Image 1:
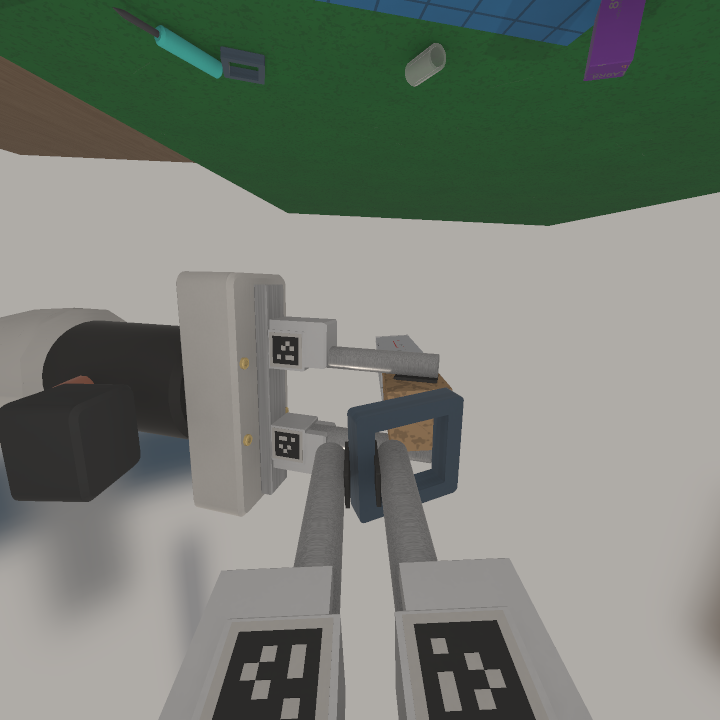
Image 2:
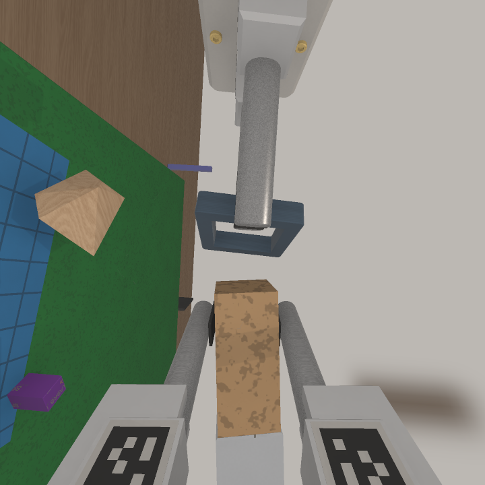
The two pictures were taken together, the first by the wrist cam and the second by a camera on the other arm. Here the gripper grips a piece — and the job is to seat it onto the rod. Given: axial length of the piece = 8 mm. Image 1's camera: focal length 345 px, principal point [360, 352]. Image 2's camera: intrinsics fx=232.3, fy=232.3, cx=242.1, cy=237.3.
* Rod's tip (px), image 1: [420, 421]
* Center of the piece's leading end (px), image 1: [400, 446]
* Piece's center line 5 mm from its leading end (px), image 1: [408, 454]
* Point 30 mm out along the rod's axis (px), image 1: [436, 459]
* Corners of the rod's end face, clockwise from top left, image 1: [387, 392], [452, 388], [453, 448], [390, 452]
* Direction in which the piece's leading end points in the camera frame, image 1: [-0.38, -0.28, 0.88]
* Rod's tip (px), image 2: [243, 285]
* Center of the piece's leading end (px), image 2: [245, 238]
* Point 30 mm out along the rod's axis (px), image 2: [242, 214]
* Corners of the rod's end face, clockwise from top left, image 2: [216, 281], [266, 279], [278, 291], [214, 294]
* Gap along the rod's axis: 20.0 mm
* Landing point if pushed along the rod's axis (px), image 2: [246, 291]
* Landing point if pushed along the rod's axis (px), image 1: [395, 422]
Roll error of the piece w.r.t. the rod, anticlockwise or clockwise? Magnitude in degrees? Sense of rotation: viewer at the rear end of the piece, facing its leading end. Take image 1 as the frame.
1° clockwise
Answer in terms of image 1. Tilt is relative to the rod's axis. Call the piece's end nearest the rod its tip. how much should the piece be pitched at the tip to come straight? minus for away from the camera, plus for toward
-14°
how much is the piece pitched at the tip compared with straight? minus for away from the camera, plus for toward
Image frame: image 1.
+14°
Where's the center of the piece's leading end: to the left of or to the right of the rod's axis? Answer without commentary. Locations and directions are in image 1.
Left
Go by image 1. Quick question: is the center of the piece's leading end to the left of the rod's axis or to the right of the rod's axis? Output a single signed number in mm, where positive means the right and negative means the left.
-9.4
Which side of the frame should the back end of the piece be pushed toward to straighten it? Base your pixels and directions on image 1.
Left
